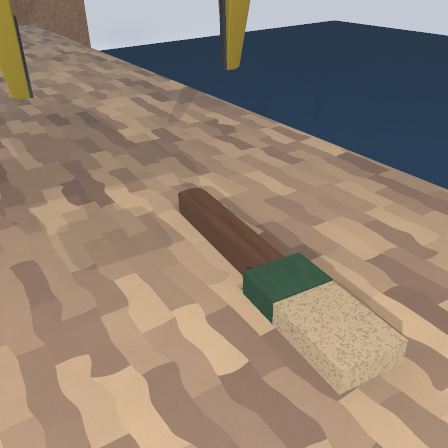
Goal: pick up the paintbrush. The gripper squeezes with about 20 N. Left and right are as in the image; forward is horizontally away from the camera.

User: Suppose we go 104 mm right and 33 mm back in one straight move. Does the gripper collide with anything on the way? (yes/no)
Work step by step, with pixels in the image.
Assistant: Path of the gripper's tip: [135, 82] to [387, 96]
Height above the table: 94 mm to 94 mm
Nothing is in the way.
Answer: no
